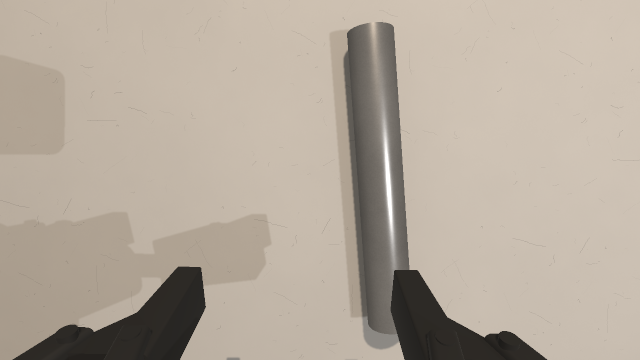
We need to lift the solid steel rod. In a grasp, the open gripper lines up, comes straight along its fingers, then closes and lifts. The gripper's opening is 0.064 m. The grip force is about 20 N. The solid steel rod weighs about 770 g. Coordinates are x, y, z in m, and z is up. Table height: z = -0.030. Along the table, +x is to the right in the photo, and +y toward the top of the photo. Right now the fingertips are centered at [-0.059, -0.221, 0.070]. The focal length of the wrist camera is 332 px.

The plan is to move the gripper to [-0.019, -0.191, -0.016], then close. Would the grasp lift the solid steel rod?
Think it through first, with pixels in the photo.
Open fingertips: [321, 182] and [430, 183]
Their height above the table: 0.014 m
Way in: clear.
The fingers overlap it by 0.015 m from their tips.
Width at the pads: 0.027 m
Once gripped, the pads press on it about 10° from head-on.
Weight: about 770 g
Center of mass: [380, 181]
The pads can hold that.
Answer: Yes.
